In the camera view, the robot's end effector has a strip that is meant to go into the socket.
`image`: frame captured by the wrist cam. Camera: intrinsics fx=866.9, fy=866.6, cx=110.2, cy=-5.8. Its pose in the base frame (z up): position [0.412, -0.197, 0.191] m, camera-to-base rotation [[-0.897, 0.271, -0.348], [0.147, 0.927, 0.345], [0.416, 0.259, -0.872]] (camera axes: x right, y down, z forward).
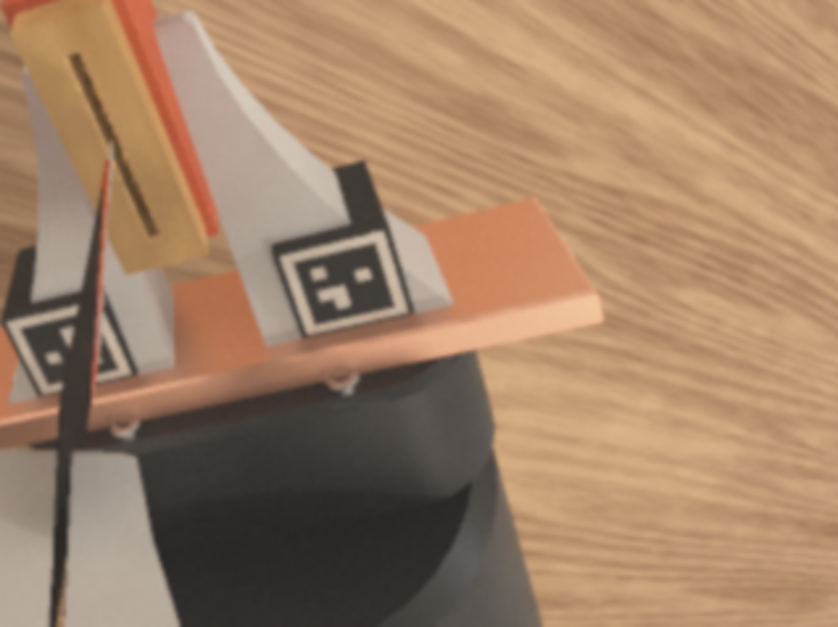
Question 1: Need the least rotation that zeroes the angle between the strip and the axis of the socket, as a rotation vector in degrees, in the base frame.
[-6, -2, 4]
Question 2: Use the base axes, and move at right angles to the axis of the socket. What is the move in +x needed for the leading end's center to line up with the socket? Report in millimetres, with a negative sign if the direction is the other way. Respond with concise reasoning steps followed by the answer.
Move right ≈ 0.5 mm, along [-0.87, 0.20, 0.44]
Move away from the camera ≈ -6.4 mm, along [0.13, 0.98, -0.18]
x: 0.5 × -0.87 + -6.4 × 0.13 = -1.3 mm
Final answer: -1.3
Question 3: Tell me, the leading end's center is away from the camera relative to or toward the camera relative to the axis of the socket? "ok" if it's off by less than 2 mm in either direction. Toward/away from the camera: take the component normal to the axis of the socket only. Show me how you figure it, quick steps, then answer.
Leading end at [105, 247], socket at [115, 151]
Gap along the axis ≈ 10.2 mm
Pushed straight in, it lands at [108, 191]
Its miss has a component of 40.1 px away from the camera
Scale that way ≈ 6.29 px/mm
Offset = 40.1 / 6.29 = 6.4 mm
Final answer: away
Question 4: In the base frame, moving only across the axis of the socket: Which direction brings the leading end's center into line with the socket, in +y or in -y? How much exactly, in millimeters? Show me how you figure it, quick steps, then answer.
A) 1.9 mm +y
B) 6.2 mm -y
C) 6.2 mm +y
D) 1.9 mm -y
Move right ≈ 0.5 mm, along [-0.87, 0.20, 0.44]
Move away from the camera ≈ -6.4 mm, along [0.13, 0.98, -0.18]
y: 0.5 × 0.2 + -6.4 × 0.98 = -6.2 mm
Final answer: B
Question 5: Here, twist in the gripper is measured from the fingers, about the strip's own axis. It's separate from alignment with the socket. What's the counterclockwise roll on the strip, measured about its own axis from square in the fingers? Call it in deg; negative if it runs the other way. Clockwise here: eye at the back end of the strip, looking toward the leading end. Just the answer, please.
0
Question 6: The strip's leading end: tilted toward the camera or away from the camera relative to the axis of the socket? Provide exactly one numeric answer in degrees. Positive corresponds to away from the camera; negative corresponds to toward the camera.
7
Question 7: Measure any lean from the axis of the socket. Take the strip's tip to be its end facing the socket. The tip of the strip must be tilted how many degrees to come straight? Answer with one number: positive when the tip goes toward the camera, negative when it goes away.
+7°
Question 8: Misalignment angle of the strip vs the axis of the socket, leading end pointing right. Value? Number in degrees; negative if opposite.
4
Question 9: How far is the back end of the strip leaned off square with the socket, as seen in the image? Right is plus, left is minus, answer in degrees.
-4°
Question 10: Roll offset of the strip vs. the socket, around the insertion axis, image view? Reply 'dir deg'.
cw 23
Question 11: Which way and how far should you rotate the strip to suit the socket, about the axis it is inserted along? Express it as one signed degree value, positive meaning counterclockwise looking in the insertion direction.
+23°
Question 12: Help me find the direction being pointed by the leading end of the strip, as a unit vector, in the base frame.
[-0.51, 0.03, -0.86]
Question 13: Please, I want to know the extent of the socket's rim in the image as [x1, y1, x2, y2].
[66, 54, 158, 239]
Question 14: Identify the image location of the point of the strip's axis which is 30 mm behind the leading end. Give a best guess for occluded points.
[68, 459]
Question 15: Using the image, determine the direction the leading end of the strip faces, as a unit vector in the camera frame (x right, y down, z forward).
[0.10, -0.34, 0.94]
